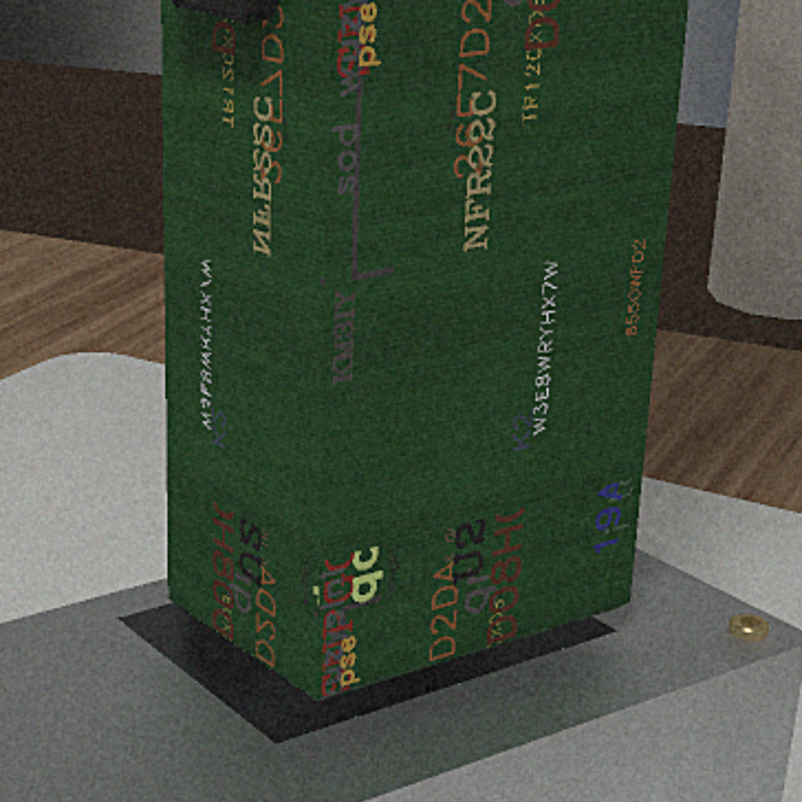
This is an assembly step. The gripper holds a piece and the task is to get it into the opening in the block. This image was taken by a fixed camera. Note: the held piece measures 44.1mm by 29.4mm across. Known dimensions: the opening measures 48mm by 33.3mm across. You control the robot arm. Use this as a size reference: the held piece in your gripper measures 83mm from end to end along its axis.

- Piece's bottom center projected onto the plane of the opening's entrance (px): (395,630)
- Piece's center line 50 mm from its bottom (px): (414,178)
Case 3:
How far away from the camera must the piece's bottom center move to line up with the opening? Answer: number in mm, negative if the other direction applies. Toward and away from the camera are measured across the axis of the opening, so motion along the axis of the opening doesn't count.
+1.0
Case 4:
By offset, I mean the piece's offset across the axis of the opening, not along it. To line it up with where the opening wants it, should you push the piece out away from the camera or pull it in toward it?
Push out
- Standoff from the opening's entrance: 3.0 mm
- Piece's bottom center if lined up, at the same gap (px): (365,602)
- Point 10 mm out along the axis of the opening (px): (367,547)
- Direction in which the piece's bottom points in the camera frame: [0.03, 0.92, 0.39]
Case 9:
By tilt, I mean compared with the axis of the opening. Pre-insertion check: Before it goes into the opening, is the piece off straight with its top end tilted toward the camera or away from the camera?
Its top end is tilted 2° away from the camera.
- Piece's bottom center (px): (396,607)
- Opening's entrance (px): (364,624)
